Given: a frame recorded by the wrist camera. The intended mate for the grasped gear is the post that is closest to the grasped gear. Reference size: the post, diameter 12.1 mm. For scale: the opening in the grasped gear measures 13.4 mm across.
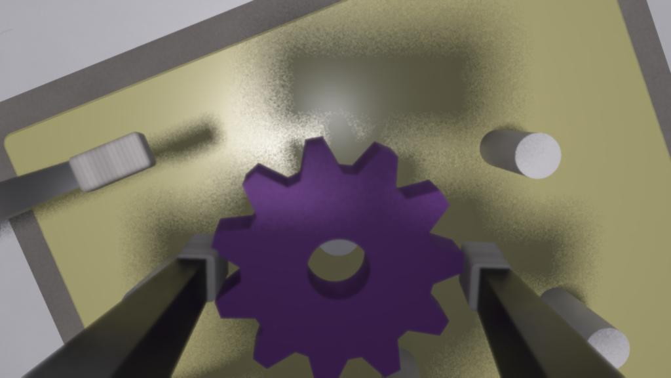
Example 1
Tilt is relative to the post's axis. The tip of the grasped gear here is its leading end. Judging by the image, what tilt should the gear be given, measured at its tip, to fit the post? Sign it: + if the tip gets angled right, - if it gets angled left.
3°
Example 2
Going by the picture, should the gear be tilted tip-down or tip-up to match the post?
tip-down
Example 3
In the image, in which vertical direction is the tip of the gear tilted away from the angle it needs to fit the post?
Up
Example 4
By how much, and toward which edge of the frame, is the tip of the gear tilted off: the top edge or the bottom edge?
6° toward the top edge
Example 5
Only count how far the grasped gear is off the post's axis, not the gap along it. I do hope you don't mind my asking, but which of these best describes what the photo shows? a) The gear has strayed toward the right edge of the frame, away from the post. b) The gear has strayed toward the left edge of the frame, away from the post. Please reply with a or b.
b
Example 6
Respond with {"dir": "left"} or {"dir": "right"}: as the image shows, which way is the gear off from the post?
{"dir": "left"}
